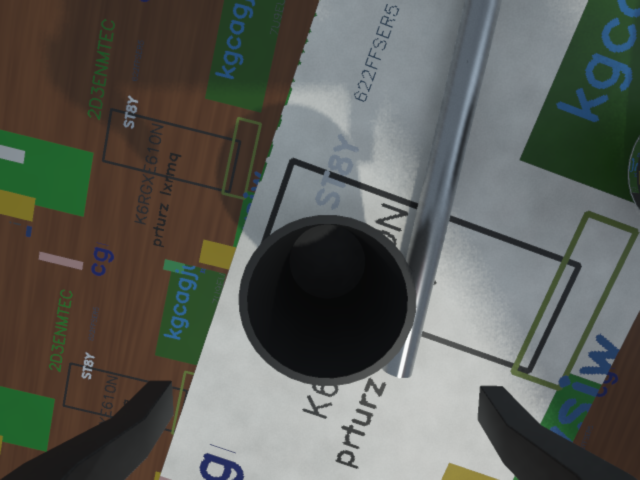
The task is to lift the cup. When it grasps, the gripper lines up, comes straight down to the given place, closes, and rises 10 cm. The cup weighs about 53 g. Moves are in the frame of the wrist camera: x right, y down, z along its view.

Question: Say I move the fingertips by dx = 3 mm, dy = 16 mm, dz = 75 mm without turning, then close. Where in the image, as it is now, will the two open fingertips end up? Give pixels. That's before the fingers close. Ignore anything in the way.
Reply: (230, 375) and (427, 378)

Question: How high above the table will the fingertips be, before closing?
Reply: 56 mm

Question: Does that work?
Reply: No
